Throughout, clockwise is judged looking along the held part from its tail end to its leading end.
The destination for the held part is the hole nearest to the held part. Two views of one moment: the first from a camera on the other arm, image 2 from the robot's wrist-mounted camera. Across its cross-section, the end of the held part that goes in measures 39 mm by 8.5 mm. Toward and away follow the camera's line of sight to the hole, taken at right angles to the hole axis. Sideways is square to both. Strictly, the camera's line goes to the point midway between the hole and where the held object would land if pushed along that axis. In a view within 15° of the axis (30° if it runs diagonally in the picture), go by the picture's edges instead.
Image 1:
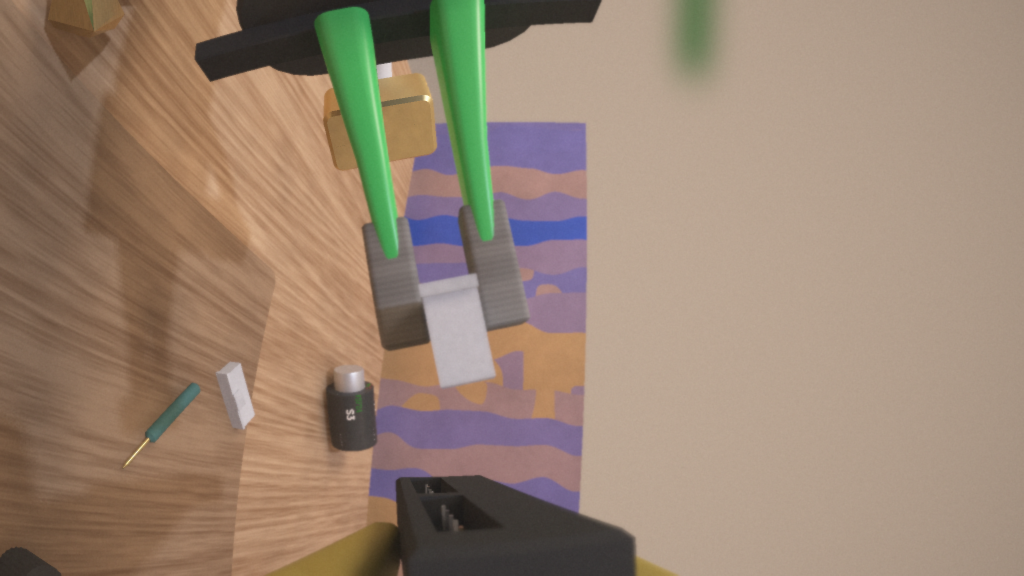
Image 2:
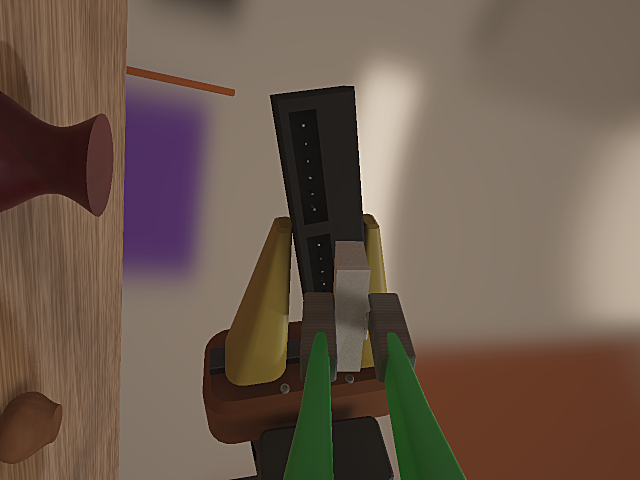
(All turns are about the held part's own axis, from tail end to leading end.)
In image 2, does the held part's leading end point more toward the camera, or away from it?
away
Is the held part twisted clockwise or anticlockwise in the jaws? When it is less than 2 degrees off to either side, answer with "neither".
neither
